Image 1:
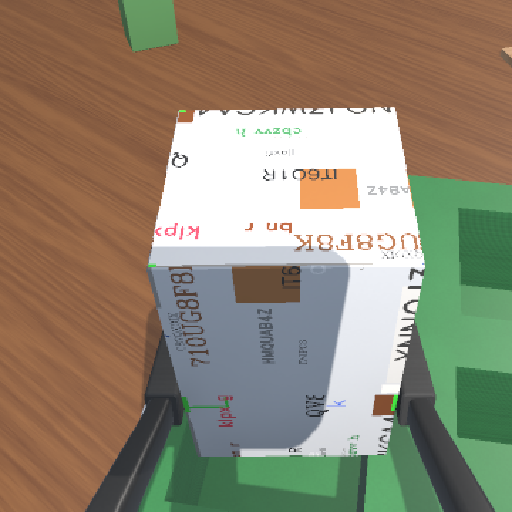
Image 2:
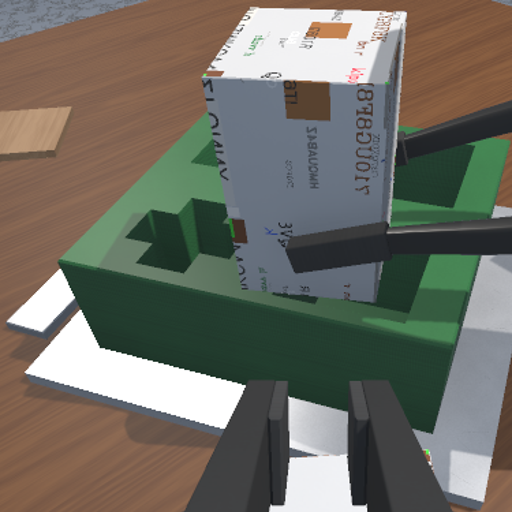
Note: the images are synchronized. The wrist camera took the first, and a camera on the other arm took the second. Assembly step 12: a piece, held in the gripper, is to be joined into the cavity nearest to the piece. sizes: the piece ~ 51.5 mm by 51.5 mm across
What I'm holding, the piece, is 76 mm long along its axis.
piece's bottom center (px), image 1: (291, 376)
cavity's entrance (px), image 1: (278, 426)
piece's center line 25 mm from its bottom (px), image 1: (290, 326)
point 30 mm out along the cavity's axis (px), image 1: (276, 367)
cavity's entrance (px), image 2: (357, 266)
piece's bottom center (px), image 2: (320, 253)
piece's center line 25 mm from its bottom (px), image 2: (317, 197)
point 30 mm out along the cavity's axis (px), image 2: (359, 197)
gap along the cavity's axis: 2 mm
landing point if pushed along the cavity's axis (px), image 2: (320, 256)
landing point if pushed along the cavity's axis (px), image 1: (291, 379)

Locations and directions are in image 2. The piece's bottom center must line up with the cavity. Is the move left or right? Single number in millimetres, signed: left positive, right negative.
-15

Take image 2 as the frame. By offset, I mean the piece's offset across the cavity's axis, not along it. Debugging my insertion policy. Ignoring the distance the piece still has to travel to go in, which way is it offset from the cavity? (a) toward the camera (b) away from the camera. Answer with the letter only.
b

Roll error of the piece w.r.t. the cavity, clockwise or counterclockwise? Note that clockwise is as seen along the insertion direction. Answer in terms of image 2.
counterclockwise

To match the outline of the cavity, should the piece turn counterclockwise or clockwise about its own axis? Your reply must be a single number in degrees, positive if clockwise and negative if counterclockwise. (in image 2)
+9

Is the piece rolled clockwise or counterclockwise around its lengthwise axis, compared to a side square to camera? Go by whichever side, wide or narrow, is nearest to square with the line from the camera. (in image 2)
clockwise

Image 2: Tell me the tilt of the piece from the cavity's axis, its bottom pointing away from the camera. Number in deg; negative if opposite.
+1
